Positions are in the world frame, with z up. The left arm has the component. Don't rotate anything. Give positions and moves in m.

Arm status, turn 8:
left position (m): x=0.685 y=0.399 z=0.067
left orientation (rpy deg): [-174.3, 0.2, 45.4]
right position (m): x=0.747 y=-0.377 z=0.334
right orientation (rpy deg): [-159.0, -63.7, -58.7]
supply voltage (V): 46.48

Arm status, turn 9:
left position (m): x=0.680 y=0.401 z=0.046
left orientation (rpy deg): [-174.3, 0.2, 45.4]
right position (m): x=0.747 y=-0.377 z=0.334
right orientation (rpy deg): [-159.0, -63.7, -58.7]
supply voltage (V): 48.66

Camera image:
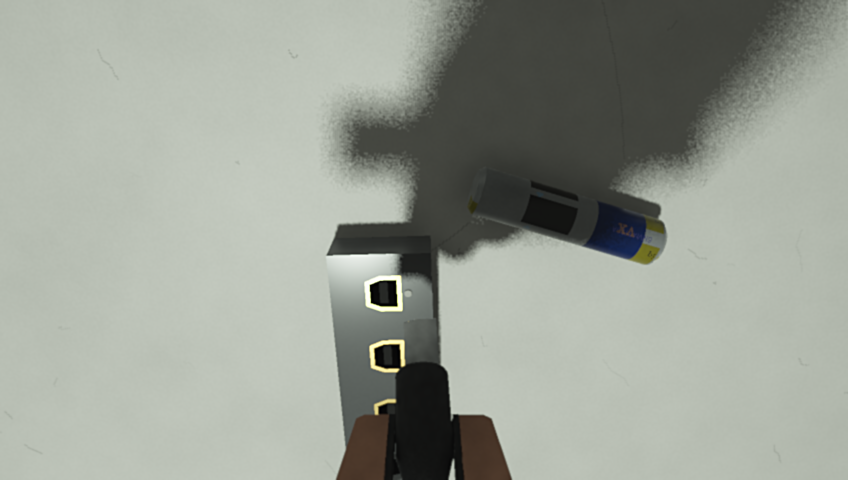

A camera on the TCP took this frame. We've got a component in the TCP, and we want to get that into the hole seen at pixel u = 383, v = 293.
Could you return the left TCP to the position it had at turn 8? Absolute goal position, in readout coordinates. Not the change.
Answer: x=0.685 y=0.399 z=0.067
